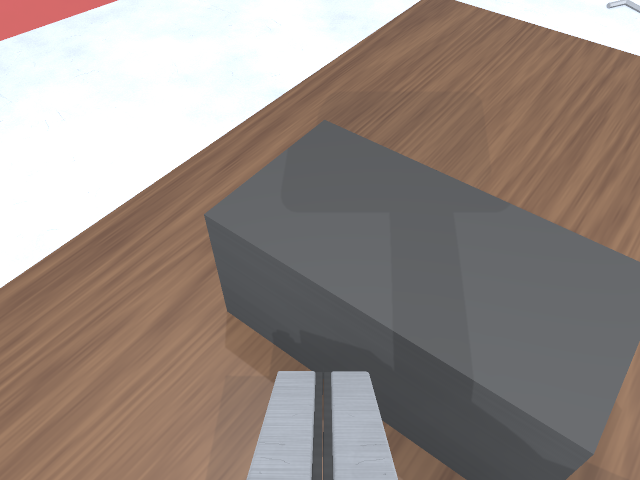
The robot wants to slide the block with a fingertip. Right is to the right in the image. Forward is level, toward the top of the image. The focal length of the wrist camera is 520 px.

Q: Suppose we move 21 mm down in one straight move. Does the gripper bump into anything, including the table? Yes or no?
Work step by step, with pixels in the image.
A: Path of the gripper's tip: [322, 414] to [322, 445]
Height above the table: 37 mm to 17 mm
Nothing is in the way.
Answer: No

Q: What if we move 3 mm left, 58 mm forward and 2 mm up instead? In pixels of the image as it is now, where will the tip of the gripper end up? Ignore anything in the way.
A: [313, 236]

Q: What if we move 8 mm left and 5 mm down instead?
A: [291, 422]
